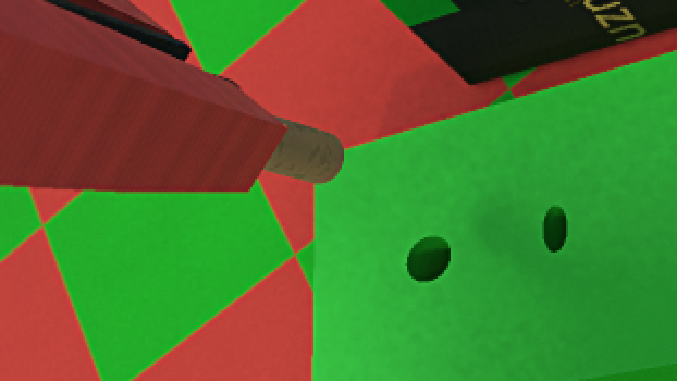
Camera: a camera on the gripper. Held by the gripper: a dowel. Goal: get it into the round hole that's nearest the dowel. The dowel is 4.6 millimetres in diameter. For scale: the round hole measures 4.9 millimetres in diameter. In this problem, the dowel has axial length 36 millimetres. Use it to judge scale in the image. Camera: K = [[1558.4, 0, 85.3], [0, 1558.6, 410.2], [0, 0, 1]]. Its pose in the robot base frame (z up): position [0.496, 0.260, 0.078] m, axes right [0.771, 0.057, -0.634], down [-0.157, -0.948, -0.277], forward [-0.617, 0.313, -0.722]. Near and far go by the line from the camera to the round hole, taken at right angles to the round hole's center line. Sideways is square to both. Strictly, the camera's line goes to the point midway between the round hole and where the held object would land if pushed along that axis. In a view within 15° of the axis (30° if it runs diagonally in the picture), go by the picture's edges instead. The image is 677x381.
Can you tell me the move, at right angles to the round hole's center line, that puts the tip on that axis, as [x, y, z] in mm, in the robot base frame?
[-1.2, -1.2, 0.0]
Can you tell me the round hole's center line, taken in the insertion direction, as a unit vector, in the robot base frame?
[0.00, 0.00, -1.00]
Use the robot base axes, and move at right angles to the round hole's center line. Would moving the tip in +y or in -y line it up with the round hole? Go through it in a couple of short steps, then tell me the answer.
Move down in the image ≈ 1.7 mm, along [-0.70, -0.71, 0.00]
Move away from the camera ≈ 0.1 mm, along [-0.71, 0.70, 0.00]
y: 1.7 × -0.71 + 0.1 × 0.7 = -1.1 mm
Final answer: -y
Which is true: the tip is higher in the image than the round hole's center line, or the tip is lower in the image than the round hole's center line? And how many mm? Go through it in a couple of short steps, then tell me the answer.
Tip at (323, 158), round hole at (428, 259)
Gap along the axis ≈ 21.9 mm
Pushed straight in, it lands at (439, 245)
Its miss has a component of 17.4 px up in the image
Scale that way ≈ 10.3 px/mm
Offset = 17.4 / 10.3 = 1.7 mm
Final answer: higher, 1.7 mm
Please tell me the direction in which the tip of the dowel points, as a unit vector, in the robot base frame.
[0.02, 0.25, -0.97]
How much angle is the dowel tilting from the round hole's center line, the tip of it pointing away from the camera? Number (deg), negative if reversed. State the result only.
9
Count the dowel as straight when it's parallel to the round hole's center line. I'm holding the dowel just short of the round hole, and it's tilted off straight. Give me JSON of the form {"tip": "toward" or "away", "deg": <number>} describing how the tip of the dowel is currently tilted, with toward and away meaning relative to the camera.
{"tip": "away", "deg": 9}
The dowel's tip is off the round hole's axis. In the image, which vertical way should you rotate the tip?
Down
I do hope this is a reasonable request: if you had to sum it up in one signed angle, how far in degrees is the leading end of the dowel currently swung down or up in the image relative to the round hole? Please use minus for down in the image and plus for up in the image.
+11°
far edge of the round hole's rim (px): (412, 247)
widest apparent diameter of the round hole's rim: 50 px
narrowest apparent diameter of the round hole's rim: 40 px
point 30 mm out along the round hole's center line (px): (261, 137)
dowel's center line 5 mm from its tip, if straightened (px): (293, 135)
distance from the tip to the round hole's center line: 1.7 mm
